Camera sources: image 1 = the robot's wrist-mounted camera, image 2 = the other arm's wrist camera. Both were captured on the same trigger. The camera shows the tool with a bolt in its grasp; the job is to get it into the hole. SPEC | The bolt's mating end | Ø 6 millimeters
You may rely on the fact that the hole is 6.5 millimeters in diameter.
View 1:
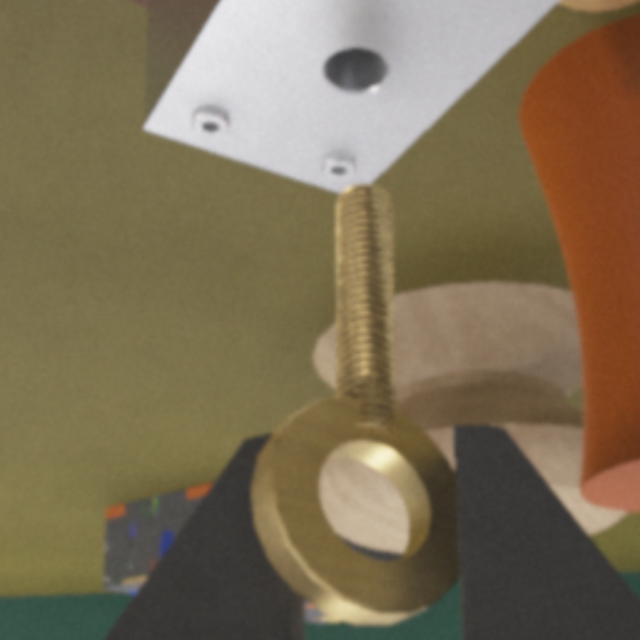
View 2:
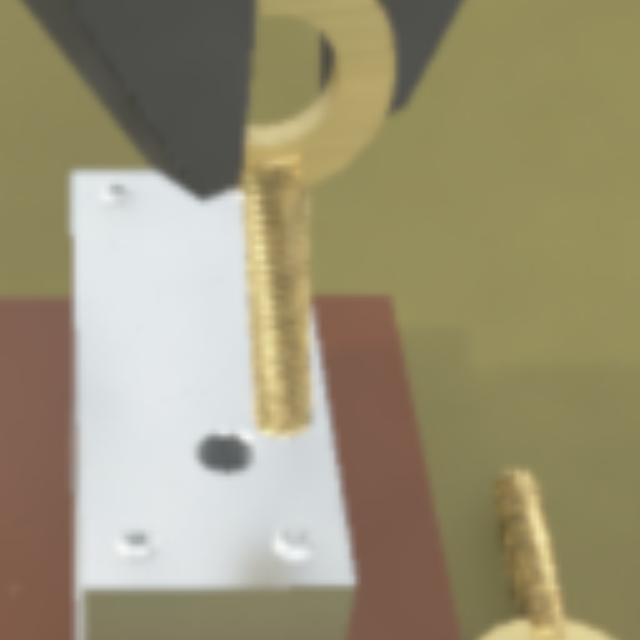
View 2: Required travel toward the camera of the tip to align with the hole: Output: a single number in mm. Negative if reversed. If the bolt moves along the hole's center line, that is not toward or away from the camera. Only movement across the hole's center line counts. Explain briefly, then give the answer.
View 2: tip at (283, 422), hole at (225, 451)
View 1: tip at (364, 201), hole at (355, 71)
Let g be the gap along the axis, d the offset away from view 2's camera, and s the offset to the right in view 2
s ≈ 5.6 mm
In view 2 it looks 3.2 mm out along the axis: 0.74 g + 0.68 d - 0.01 s = 3.2
In view 1 it looks 12.8 mm out along the axis: 0.77 g - 0.48 d + 0.41 s = 12.8
Solving: g = 9.9 mm, d = -6.0 mm
So: -6.0

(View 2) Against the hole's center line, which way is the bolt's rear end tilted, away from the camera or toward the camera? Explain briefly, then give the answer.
If it were straight, the bolt would be seen about 48° from end-on
It's seen about 55° from end-on
Its rear end leans 55 - 48 = 7° away from the camera, so its tip points toward the camera
So: away

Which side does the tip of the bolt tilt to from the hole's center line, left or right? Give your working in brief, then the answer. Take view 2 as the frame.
Tip at (283, 422)
30 mm back along its center line: (271, 140)
If it were straight, that would be at (315, 162)
The difference has a component of 45.2 px left
At about 11.52 px/mm, that's 45.2 / 11.52 = 3.9 mm
Its rear end leans asin(3.9 / 30) = 7° that way, so its tip points right
So: right

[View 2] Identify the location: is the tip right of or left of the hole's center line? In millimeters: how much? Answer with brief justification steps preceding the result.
Tip at (283, 422), hole at (225, 451)
Gap along the axis ≈ 9.9 mm
Pushed straight in, it lands at (274, 494)
Its miss has a component of 53.5 px right
Scale that way ≈ 9.63 px/mm
Offset = 53.5 / 9.63 = 5.6 mm
So: right, 5.6 mm
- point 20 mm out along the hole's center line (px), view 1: (362, 246)
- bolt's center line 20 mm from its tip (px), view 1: (365, 357)
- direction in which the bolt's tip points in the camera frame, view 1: [-0.03, -0.90, 0.44]
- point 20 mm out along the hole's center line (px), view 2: (239, 299)
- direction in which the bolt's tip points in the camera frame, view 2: [0.13, 0.74, 0.66]
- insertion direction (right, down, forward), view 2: [0.01, 0.65, 0.76]
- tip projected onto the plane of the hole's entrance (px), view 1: (361, 122)

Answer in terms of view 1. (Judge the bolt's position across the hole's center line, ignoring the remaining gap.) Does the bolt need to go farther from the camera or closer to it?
Closer to the camera, by 8.1 mm.
